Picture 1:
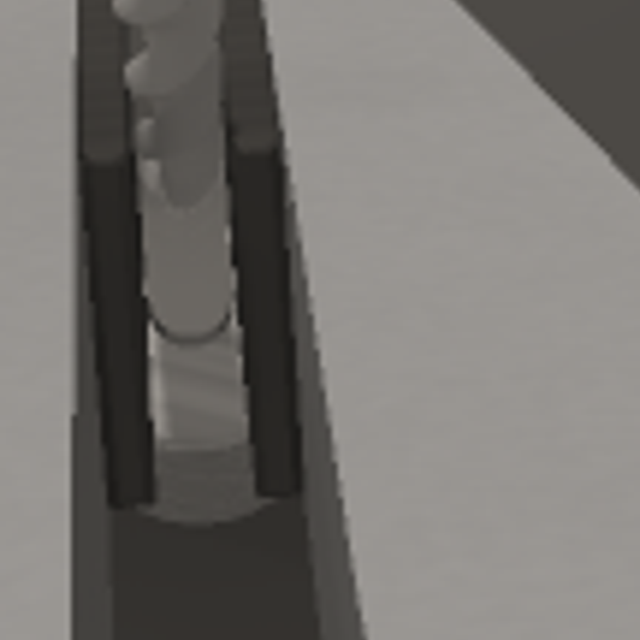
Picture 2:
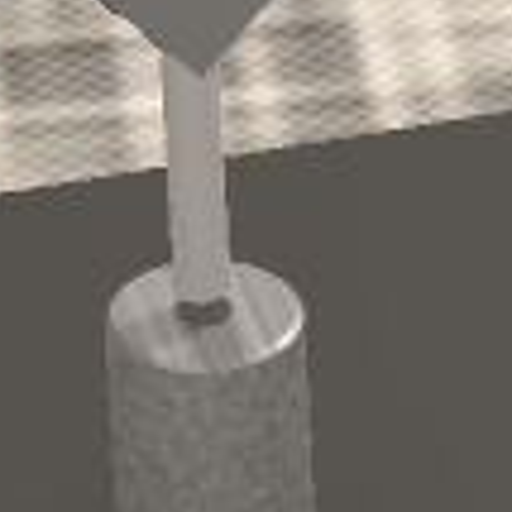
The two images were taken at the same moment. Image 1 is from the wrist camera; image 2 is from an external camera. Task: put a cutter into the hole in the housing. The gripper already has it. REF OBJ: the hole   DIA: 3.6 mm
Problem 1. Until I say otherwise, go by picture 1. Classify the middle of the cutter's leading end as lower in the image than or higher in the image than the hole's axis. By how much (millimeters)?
0.0 mm
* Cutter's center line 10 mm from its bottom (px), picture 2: [194, 148]
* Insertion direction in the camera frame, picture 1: [0.04, 0.36, 0.93]
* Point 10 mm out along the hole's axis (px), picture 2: [194, 167]
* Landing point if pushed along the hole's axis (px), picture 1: [190, 303]
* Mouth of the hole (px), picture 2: [203, 310]
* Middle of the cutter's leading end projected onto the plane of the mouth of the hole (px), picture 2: [203, 310]
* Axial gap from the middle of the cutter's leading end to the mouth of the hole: 1.3 mm
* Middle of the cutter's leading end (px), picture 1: [190, 296]
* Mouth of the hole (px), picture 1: [190, 303]
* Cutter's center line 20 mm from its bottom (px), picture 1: [181, 179]
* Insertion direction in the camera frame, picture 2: [0.08, 0.91, 0.41]
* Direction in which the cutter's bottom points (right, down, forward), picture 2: [0.08, 0.91, 0.41]
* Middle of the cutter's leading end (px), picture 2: [202, 292]
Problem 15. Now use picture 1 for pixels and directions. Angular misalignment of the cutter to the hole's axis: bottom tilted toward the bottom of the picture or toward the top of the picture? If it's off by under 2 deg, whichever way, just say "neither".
neither
